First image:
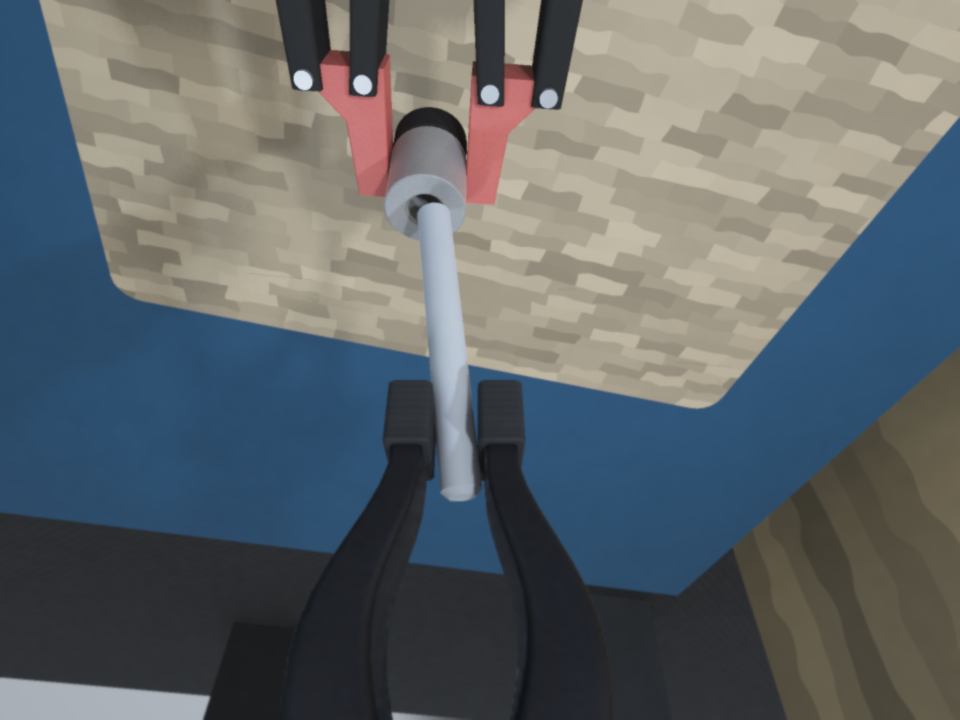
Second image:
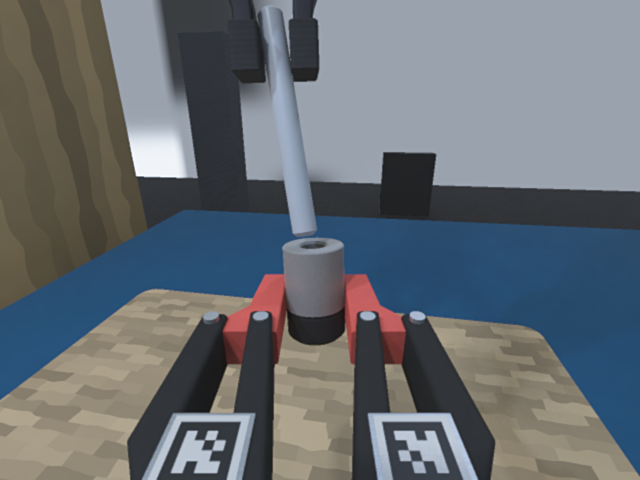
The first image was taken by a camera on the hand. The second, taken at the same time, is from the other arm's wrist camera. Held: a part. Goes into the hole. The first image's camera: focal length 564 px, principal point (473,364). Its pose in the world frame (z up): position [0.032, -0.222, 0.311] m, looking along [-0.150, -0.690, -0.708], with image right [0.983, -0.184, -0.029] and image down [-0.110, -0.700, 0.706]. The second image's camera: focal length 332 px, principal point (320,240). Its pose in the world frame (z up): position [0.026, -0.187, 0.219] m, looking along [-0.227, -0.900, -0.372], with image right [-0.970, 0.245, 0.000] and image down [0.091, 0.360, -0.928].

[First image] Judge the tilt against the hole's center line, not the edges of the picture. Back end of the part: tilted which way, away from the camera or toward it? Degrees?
Away from the camera, 9°
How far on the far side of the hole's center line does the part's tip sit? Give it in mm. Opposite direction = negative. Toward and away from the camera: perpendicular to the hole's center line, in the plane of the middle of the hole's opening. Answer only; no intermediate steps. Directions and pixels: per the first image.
-3.7
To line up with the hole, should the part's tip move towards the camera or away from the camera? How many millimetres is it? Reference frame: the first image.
Away, 3.7 mm
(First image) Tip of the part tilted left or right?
Left
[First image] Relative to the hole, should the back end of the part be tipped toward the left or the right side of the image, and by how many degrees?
Toward the left side, 7 degrees
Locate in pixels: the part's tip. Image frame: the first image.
(433,210)
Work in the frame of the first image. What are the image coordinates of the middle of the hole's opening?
(425,210)
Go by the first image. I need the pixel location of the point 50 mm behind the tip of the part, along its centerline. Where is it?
(450,380)
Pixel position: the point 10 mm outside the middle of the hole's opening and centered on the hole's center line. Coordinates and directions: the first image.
(423,234)
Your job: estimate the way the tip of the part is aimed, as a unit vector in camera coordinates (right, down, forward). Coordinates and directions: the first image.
[-0.11, -0.88, 0.45]
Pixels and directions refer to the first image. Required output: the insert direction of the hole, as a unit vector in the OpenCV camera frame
[0.00, -0.80, 0.61]
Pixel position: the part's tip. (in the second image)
(305,235)
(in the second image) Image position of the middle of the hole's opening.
(313,244)
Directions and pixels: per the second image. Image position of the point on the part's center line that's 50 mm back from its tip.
(282,90)
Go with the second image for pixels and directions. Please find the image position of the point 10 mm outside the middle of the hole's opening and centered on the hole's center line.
(311,217)
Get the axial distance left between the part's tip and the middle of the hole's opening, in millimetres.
4.3 mm
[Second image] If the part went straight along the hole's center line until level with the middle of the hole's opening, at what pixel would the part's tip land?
(306,247)
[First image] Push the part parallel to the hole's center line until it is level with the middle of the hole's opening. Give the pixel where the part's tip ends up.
(433,200)
